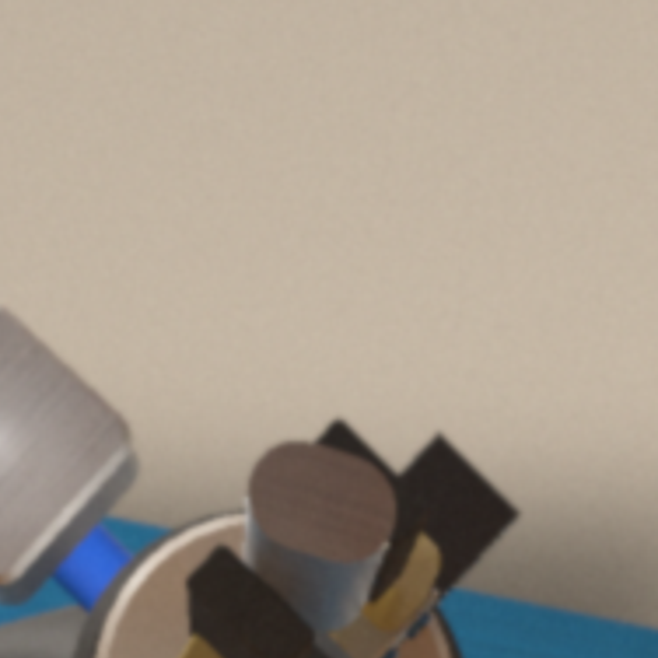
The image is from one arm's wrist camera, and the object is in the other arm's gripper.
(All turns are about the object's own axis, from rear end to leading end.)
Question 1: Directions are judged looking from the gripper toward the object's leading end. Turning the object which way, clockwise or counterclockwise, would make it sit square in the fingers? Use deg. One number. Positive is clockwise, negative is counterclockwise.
-27
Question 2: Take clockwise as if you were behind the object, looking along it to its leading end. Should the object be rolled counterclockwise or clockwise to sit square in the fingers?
Counterclockwise
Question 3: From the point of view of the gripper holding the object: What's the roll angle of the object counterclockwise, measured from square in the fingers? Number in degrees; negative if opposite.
-27
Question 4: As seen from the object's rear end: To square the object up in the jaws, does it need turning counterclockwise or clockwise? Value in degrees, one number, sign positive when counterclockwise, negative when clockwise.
27
